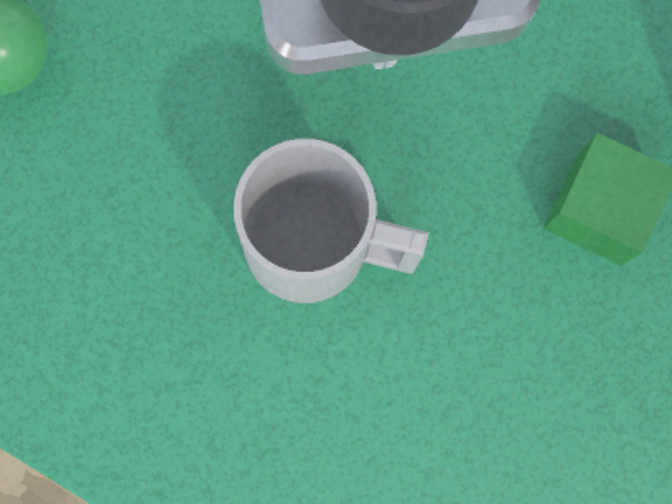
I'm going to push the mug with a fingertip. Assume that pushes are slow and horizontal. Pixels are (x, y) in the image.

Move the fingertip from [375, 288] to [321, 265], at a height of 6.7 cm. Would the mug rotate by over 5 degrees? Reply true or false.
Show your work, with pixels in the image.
In the image, it goes mostly left.
The center of mass is at [316, 231]. Projected to the push's height, it's at [317, 224].
The push's line passes below the center of mass.
Pushing left, below the center of mass, turns it clockwise.
Answer: true
